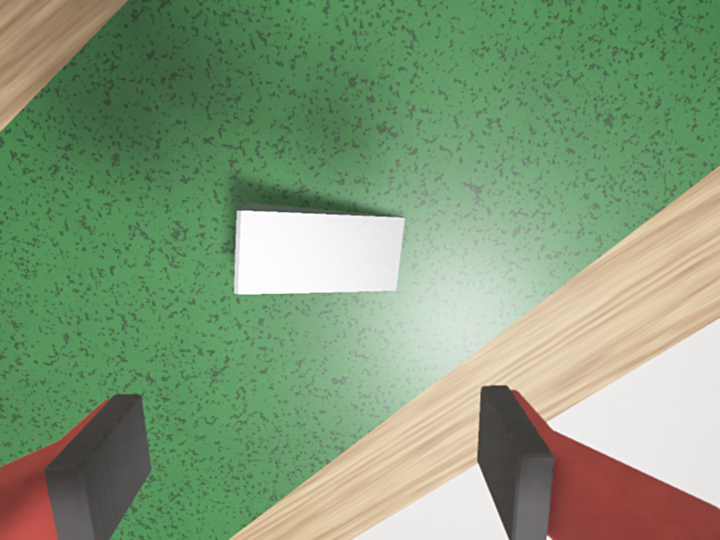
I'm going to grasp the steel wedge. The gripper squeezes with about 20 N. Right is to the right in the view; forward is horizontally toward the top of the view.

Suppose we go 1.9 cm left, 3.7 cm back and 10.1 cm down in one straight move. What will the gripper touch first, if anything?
Nothing
